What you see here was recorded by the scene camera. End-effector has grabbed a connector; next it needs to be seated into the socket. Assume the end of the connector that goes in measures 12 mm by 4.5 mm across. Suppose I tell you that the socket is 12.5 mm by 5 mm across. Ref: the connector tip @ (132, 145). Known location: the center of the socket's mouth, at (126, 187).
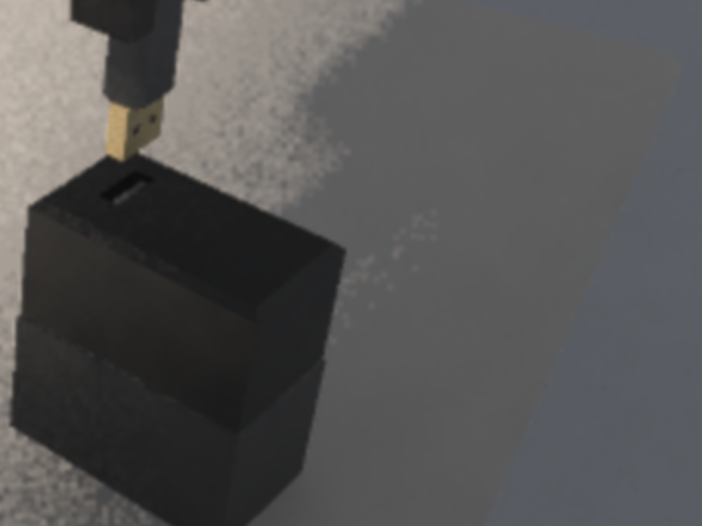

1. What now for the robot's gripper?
It's lined up and straight, so guide it straight in.
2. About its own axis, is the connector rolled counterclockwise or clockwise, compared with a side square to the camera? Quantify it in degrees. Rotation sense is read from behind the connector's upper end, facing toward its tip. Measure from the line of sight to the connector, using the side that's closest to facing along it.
clockwise, 33°
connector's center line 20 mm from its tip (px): (142, 53)
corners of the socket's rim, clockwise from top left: (96, 195), (135, 169), (156, 179), (117, 205)
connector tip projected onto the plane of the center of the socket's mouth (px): (127, 188)
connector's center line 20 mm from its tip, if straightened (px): (142, 53)
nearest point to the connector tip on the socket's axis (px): (131, 144)
